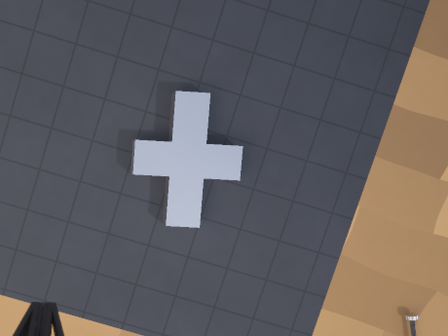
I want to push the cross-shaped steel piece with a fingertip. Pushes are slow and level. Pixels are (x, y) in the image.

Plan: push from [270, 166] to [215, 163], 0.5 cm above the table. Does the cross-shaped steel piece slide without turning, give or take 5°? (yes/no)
yes

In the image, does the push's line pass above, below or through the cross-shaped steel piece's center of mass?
Through it

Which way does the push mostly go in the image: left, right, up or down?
left
